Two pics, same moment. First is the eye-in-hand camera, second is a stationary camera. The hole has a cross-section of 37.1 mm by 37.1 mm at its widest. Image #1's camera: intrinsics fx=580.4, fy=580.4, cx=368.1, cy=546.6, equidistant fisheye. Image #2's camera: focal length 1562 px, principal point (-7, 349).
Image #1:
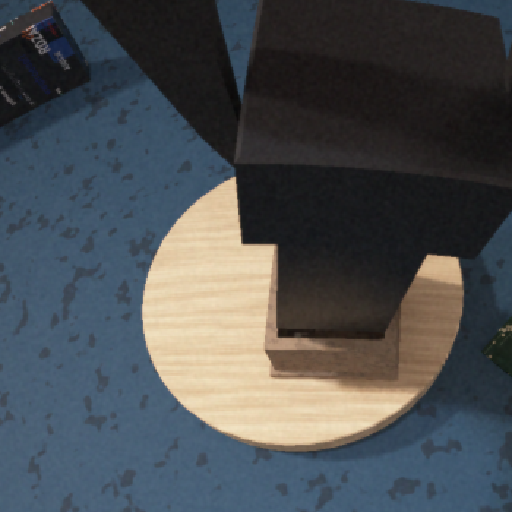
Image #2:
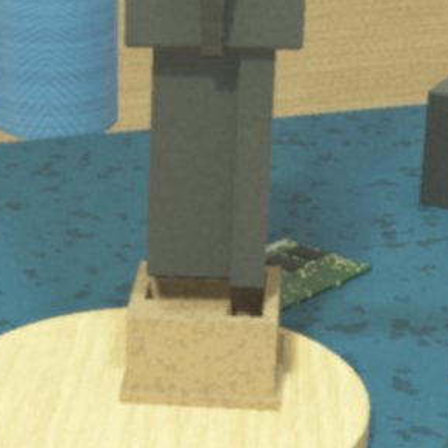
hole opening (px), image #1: (333, 290)
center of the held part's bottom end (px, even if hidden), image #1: (331, 283)
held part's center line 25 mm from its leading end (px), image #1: (339, 250)
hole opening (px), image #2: (205, 291)
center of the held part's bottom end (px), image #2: (205, 274)
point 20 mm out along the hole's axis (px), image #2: (206, 231)
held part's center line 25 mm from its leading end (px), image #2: (208, 195)
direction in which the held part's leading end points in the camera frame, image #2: [0.00, 0.96, 0.29]
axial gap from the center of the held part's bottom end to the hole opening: 5.8 mm
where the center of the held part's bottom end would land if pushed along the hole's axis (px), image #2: (205, 291)
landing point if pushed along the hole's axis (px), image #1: (332, 290)
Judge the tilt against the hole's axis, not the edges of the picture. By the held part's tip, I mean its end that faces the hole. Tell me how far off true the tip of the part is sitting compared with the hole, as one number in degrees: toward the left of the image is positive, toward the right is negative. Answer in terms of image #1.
8.5°
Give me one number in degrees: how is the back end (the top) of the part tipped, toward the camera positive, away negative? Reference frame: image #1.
+2.2°
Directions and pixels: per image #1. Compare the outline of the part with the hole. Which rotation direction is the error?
Counterclockwise
